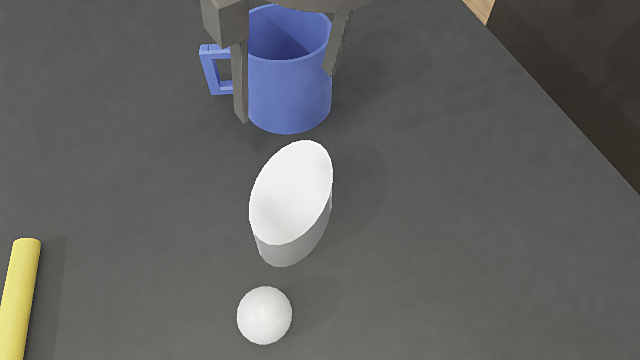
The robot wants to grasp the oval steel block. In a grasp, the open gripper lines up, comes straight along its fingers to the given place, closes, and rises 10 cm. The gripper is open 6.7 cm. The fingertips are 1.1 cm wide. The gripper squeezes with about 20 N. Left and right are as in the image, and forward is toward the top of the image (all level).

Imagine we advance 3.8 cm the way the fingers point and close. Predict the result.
The fingers miss it, and close on air.
